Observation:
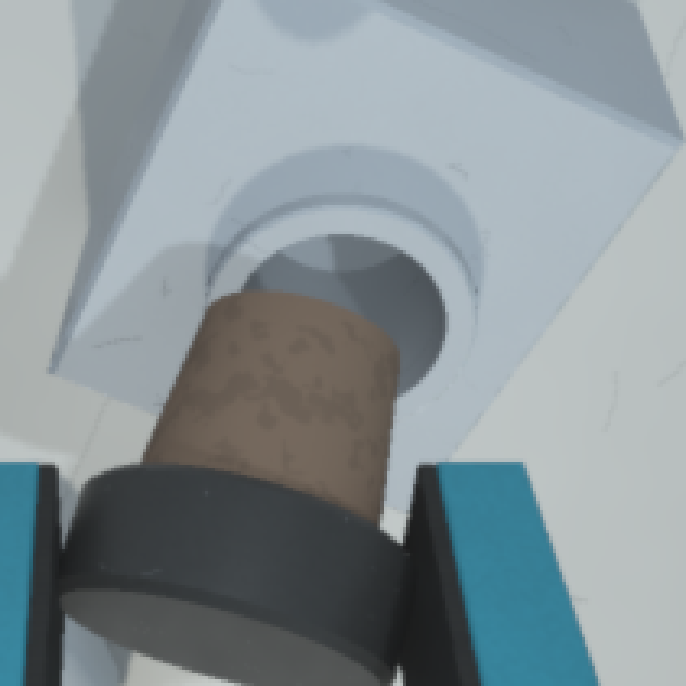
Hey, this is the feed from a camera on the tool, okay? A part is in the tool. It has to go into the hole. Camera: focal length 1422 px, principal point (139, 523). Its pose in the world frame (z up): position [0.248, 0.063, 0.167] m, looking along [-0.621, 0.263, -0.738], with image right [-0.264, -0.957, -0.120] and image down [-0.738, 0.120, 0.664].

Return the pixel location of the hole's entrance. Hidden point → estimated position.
(338, 328)
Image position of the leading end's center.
(301, 340)
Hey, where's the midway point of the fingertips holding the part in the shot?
(232, 536)
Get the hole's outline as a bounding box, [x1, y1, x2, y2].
[231, 234, 446, 412]
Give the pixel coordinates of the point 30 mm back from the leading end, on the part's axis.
(220, 635)
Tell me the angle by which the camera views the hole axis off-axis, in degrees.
34°
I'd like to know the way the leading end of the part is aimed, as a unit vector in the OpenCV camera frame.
[0.27, -0.92, 0.27]
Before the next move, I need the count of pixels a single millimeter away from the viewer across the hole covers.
7.8
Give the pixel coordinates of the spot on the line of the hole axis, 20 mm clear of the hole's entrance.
(334, 443)
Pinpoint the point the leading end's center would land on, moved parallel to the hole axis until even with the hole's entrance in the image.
(306, 255)
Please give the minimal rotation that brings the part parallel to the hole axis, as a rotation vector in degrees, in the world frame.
[18, 27, 0]
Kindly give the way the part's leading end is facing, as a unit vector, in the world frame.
[0.44, -0.30, -0.84]
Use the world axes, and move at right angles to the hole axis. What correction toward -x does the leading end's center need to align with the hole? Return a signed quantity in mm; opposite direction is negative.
10
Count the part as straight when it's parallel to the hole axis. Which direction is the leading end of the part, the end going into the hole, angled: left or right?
right
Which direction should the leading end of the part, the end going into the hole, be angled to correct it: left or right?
left
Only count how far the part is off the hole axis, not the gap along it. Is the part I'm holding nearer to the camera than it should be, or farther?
It's nearer than it should be.
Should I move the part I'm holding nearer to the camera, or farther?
I should move it farther.
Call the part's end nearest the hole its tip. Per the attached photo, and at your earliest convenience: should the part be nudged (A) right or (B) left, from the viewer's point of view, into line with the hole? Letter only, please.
A
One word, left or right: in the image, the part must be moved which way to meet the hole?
right
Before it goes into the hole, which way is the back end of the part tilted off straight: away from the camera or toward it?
The back end is tilted 31° away from the camera.
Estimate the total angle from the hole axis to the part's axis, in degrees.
32°
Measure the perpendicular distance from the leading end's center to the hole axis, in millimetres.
10 mm
